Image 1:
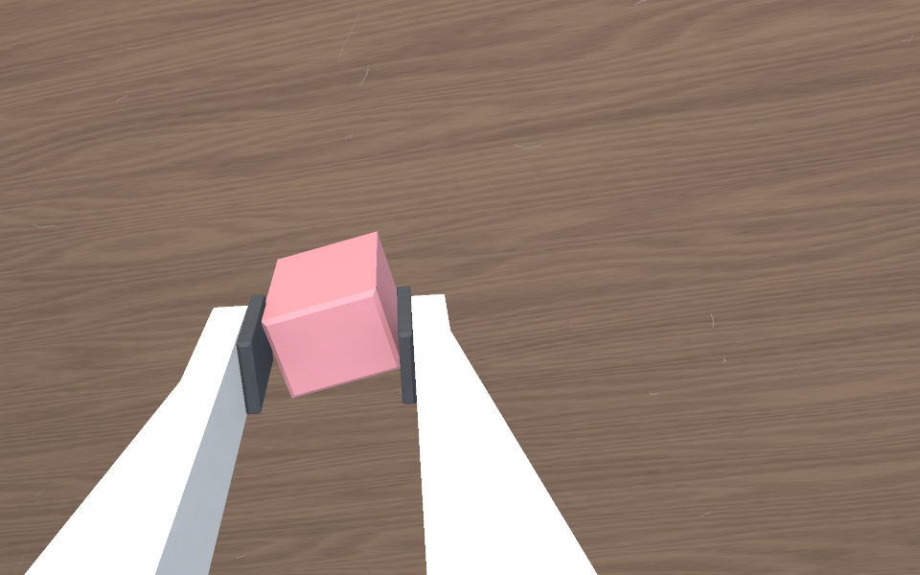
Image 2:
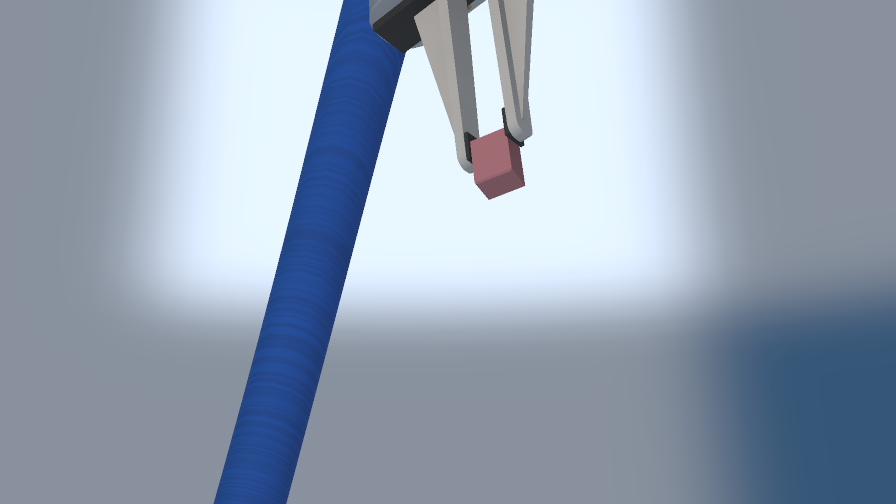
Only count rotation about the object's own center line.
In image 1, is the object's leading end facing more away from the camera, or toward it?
away

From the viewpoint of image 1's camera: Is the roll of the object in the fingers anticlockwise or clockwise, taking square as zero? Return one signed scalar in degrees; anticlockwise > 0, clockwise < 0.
+13.5

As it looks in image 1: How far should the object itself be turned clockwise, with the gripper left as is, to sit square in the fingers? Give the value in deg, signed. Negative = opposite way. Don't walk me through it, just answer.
+13.5

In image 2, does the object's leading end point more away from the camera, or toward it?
toward
